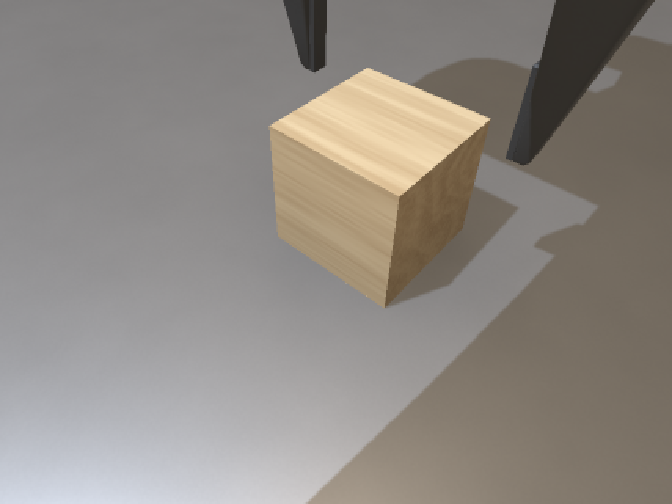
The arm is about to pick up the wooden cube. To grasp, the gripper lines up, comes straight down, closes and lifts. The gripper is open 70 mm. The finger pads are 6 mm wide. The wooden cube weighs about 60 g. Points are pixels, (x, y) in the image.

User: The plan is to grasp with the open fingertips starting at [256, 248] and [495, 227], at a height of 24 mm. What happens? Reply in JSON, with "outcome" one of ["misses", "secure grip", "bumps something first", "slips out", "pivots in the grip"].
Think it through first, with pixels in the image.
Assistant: Way in: clear.
The fingers overlap it by 22 mm from their tips.
They meet a corner or a slope.
That's too steep for friction to hold.
Answer: {"outcome": "slips out"}
